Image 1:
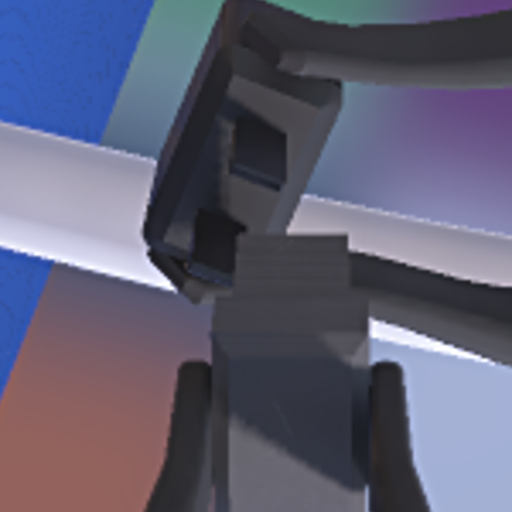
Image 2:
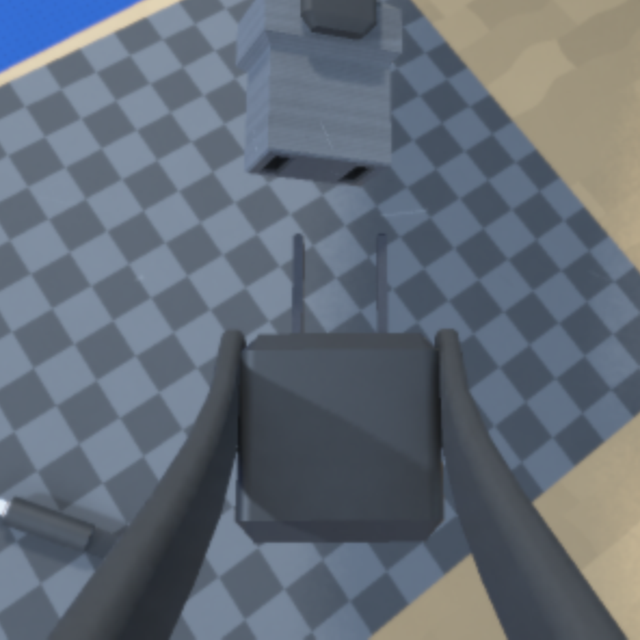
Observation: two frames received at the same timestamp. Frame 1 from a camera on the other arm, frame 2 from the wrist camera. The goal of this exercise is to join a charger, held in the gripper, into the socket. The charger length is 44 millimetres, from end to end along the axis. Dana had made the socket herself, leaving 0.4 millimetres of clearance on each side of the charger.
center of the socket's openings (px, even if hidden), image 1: x=292, y=315
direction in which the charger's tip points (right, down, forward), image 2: [-0.01, -0.93, 0.37]
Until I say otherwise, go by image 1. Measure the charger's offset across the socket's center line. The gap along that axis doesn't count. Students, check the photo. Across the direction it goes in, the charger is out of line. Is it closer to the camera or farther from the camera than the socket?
Closer
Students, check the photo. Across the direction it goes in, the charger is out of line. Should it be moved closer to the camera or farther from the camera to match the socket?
Farther
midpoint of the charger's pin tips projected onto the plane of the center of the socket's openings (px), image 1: x=232, y=261
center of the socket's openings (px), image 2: x=317, y=169
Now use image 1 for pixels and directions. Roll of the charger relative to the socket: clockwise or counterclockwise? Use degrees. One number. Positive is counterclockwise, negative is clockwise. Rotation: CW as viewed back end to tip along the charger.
22.2
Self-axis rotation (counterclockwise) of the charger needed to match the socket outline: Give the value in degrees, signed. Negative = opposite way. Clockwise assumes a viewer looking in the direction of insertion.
-22.2
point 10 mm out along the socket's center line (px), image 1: x=293, y=274
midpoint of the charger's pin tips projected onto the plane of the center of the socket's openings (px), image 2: x=340, y=186
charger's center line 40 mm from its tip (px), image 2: x=340, y=514
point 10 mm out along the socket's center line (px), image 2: x=316, y=234
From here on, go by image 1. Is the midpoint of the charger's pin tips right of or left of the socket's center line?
left
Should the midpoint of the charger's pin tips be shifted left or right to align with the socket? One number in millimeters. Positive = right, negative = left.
7
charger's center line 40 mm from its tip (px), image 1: x=247, y=105
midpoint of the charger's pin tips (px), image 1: x=235, y=228
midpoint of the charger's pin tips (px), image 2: x=340, y=238
